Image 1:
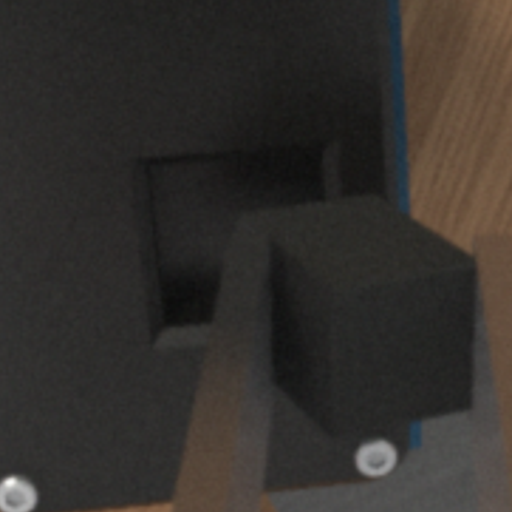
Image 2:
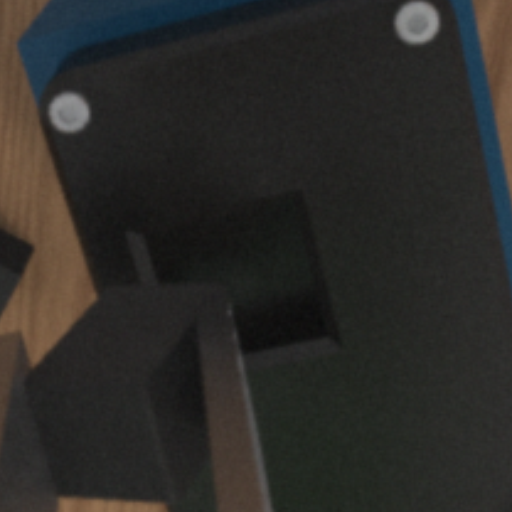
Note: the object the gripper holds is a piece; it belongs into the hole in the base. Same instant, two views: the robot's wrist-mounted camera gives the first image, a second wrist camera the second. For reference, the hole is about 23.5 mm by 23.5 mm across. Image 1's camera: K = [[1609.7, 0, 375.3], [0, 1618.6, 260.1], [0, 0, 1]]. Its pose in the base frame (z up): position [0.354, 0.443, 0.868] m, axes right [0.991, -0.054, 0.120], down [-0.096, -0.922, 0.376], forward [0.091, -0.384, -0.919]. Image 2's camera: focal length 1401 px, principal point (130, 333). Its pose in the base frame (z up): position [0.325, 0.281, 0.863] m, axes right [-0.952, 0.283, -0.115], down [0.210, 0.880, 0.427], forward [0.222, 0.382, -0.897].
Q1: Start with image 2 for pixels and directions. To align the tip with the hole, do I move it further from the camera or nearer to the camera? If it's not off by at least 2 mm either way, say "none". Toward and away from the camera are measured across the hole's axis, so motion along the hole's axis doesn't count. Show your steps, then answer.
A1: Image 2: tip at (180, 338), hole at (235, 291)
Image 1: tip at (307, 271), hole at (242, 246)
Let g be the gap along the axis, d the offset away from image 2's camera, and s the offset to the right in image 2
s ≈ -7.0 mm
In image 2 it looks 7.8 mm out along the axis: 0.4 g + 0.91 d + 0.04 s = 7.8
In image 1 it looks 4.2 mm out along the axis: 0.37 g - 0.84 d - 0.39 s = 4.2
Solving: g = 12.1 mm, d = 3.6 mm
Answer: Nearer

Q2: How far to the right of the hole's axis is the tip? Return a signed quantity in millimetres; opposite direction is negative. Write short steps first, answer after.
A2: Tip at (180, 338), hole at (235, 291)
Gap along the axis ≈ 12.0 mm
Pushed straight in, it lands at (187, 305)
Its miss has a component of 45.7 px to the left
Scale that way ≈ 6.49 px/mm
Offset = 45.7 / 6.49 = 7.0 mm
Answer: -7.0

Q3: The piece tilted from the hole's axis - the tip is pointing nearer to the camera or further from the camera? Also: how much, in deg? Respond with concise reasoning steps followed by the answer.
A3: Tip at (180, 338)
20 mm back along its center line: (124, 410)
If it were straight, that would be at (168, 402)
The difference has a component of 18.9 px further from the camera
At about 6.48 px/mm, that's 18.9 / 6.48 = 2.9 mm
Its rear end leans asin(2.9 / 20) = 8° that way, so its tip points nearer to the camera
Answer: 8° nearer

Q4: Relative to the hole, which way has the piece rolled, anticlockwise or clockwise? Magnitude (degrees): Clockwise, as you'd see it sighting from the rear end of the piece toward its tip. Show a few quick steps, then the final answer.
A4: Across its tip, its midline runs from (167, 285) to (193, 389)
Matched to the hole, that would run from (164, 286) to (196, 388)
So it's rolled about 4° clockwise
Answer: 4° clockwise

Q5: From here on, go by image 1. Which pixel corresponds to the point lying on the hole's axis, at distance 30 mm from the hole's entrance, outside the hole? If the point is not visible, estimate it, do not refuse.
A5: (253, 341)

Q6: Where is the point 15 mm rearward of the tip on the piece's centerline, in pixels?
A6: (357, 311)

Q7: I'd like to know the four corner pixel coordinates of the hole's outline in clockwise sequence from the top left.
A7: (145, 172), (323, 155), (334, 317), (164, 334)

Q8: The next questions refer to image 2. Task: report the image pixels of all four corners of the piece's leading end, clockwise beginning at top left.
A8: (114, 287), (222, 284), (246, 389), (142, 388)

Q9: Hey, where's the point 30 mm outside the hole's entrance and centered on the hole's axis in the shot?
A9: (224, 380)

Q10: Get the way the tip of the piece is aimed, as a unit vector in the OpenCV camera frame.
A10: [0.41, -0.49, 0.77]

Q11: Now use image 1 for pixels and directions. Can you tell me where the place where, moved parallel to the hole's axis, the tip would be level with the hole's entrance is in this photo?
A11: (300, 237)
